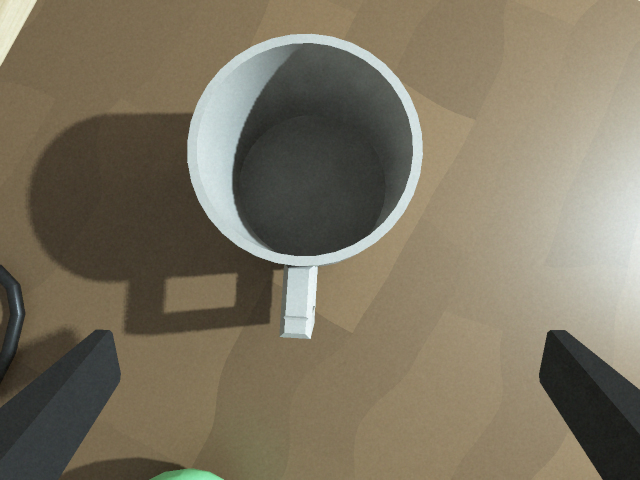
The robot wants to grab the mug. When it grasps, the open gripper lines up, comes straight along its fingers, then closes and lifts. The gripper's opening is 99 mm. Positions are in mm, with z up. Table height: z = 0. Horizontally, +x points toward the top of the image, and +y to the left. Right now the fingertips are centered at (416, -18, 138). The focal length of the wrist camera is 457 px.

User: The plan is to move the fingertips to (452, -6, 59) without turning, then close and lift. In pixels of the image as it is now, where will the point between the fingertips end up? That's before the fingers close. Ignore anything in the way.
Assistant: (300, 229)

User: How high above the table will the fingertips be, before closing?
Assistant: 59 mm

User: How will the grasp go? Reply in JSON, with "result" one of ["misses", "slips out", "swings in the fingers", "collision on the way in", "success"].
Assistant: {"result": "success"}
